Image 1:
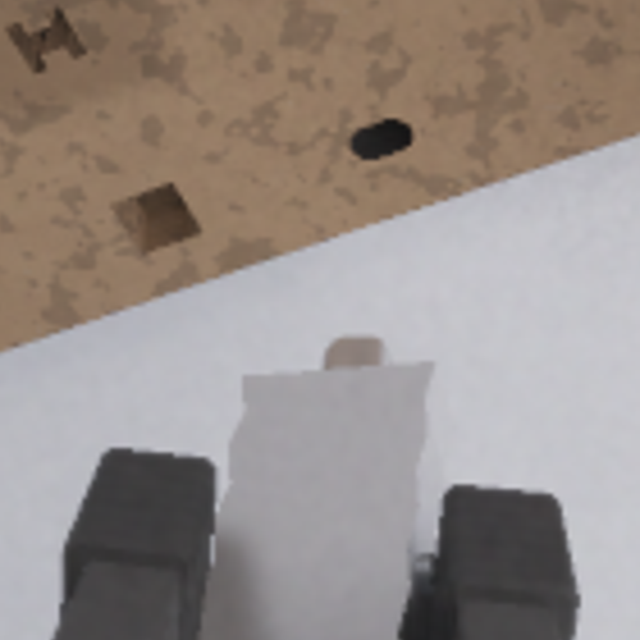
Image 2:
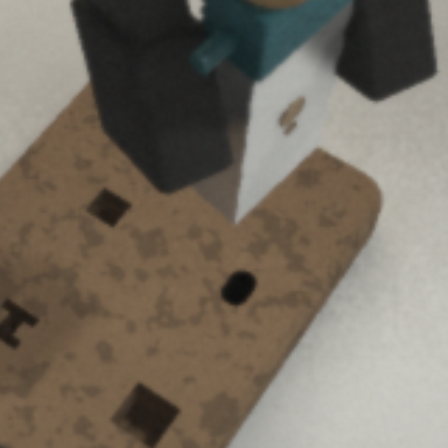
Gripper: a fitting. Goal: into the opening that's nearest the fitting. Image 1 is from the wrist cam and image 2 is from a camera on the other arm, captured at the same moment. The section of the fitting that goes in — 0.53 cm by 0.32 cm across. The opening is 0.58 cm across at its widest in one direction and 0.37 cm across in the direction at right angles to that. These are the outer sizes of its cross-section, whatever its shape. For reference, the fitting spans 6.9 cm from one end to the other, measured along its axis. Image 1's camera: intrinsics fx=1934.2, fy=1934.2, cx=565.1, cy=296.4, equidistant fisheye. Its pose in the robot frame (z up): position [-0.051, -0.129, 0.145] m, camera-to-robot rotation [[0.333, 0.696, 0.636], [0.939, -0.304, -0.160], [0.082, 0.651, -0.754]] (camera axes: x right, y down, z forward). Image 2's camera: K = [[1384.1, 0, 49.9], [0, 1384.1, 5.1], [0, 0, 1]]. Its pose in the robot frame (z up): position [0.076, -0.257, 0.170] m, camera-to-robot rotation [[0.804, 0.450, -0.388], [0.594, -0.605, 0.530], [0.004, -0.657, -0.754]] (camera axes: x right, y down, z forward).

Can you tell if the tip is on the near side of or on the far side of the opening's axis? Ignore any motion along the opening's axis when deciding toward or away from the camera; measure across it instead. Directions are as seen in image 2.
near side
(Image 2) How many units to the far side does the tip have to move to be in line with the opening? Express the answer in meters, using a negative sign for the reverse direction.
0.0017
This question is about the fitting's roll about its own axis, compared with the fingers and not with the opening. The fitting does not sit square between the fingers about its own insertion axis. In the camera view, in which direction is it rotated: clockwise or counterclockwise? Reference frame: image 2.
Counterclockwise
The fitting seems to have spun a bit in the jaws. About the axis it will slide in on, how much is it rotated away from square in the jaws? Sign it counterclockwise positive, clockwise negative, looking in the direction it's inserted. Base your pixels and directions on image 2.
18°
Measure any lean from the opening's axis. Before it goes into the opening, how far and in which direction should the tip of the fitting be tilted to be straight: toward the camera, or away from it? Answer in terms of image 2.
8° toward the camera
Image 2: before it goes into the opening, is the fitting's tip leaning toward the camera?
no
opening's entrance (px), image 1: (381, 139)
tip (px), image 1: (358, 347)
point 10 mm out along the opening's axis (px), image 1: (382, 209)
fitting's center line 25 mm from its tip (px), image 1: (318, 611)
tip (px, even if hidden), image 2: (250, 183)
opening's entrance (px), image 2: (238, 287)
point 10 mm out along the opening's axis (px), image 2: (247, 248)
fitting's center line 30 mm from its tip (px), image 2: (271, 49)
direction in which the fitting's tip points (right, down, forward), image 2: [0.05, 0.55, 0.83]
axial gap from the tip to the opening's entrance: 0.0268 m
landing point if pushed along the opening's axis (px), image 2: (228, 296)
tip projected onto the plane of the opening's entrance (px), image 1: (358, 143)
